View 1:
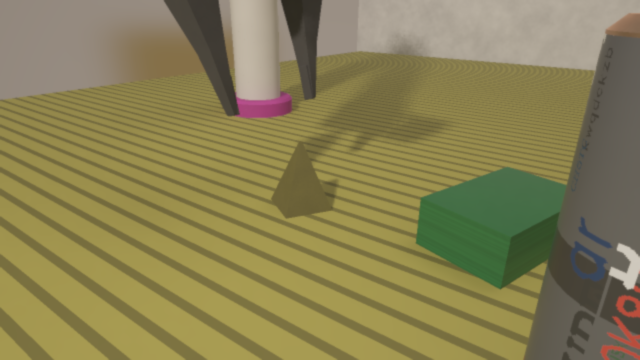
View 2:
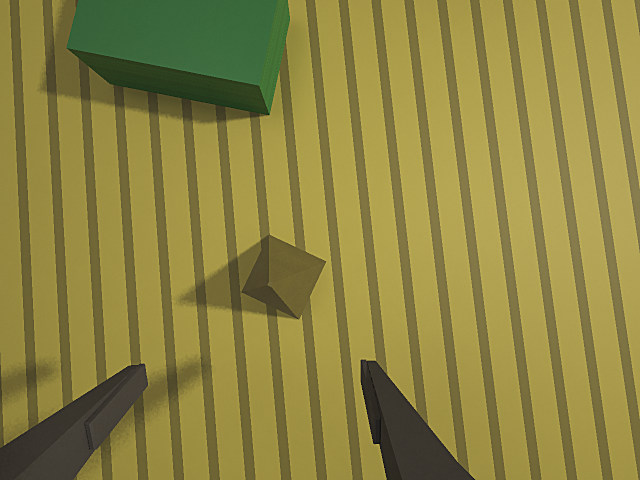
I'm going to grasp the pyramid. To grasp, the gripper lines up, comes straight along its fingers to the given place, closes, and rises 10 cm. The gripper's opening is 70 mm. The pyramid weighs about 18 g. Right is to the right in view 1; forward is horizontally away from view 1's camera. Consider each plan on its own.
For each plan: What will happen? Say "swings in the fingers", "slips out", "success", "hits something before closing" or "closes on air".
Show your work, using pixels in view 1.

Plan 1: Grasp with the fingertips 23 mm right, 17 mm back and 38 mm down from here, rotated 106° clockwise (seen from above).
Open fingertips: (283, 152) and (335, 182)
Their height above the table: 29 mm
Way in: clear.
The fingers overlap it by 10 mm from their tips.
Width at the pads: 14 mm
Once gripped, the pads press on it about 20° from head-on.
Weight: about 18 g
Center of mass: (300, 188)
The pads can hold that.
Answer: success

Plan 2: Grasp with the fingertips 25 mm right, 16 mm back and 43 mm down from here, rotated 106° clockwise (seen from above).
Open fingertips: (285, 157) and (337, 188)
Their height above the table: 25 mm
Way in: clear.
The fingers overlap it by 10 mm from their tips.
Width at the pads: 17 mm
Once gripped, the pads press on it about 25° from head-on.
Weight: about 18 g
Center of mass: (300, 188)
The pads can hold that.
Answer: success
